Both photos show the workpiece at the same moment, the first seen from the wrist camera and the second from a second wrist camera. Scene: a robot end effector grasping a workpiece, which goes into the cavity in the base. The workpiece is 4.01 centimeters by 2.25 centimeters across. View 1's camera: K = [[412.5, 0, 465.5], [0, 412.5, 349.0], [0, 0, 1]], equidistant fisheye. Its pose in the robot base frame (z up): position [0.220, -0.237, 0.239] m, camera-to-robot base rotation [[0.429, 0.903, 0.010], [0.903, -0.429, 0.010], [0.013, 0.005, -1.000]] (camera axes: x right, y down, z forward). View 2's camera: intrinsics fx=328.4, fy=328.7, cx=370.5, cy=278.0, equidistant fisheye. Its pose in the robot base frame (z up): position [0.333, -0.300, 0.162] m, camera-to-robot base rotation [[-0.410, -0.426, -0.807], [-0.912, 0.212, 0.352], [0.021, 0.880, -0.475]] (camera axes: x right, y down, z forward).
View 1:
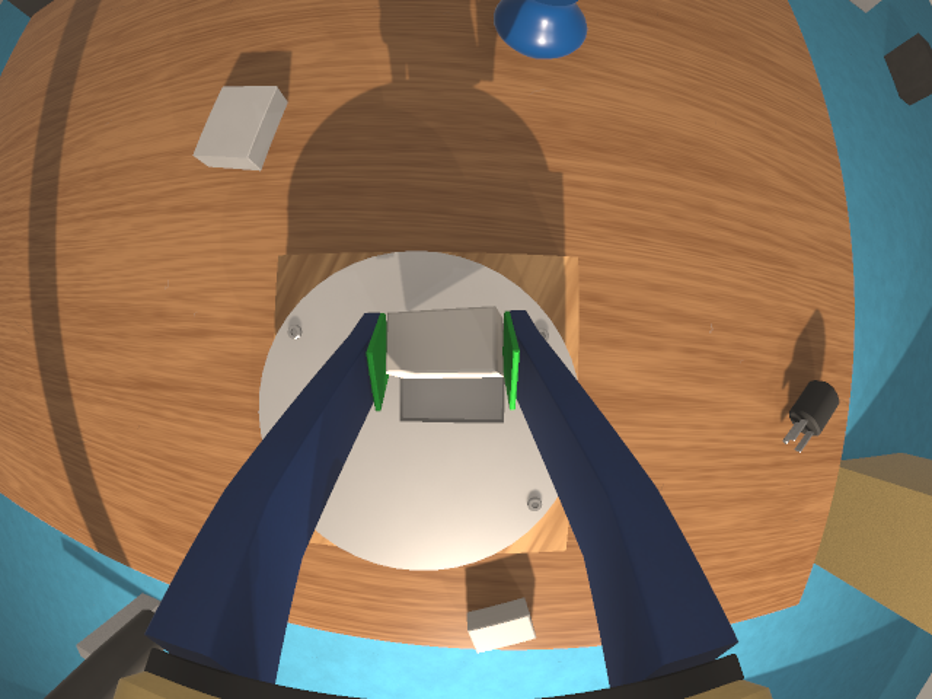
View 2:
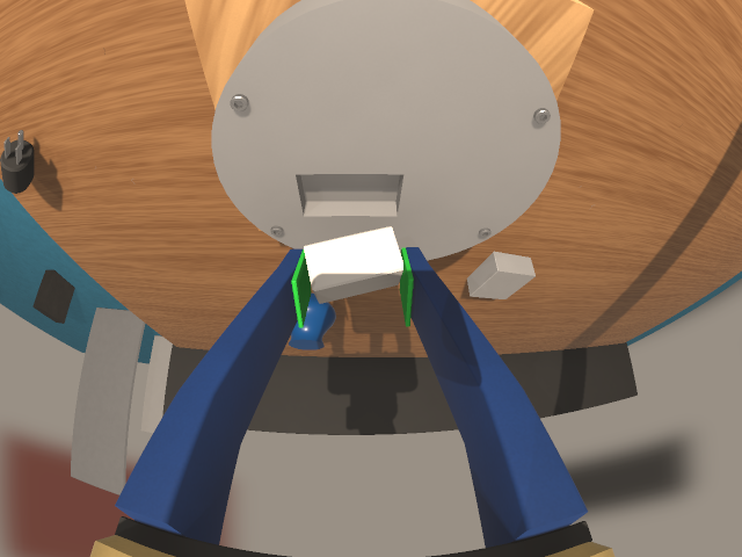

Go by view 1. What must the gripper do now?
Tilt the workpiece's tail end 14° to the right and 9° toward the bottom of the picture, pivoting on its leading end. Move the workpiece 17.7 mm toward the bottom of the picture. Then push it straight in.
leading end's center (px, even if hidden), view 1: (453, 349)
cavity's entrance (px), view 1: (452, 390)
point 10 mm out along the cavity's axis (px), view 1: (451, 393)
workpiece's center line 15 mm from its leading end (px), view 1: (443, 343)
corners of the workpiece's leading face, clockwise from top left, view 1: (409, 326), (501, 322), (502, 375), (407, 376)
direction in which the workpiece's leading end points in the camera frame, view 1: [0.22, 0.16, 0.96]
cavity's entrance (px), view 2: (349, 196)
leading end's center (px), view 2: (348, 245)
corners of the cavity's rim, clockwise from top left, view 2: (295, 174), (403, 174), (397, 216), (303, 216)
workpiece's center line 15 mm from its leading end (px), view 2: (356, 274)
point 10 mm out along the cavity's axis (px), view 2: (349, 213)
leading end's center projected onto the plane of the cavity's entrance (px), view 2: (348, 220)
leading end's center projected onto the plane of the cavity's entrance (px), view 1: (454, 349)

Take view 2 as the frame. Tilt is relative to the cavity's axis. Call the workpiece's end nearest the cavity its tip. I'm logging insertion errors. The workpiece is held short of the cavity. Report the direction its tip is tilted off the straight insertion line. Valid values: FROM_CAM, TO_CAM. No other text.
TO_CAM
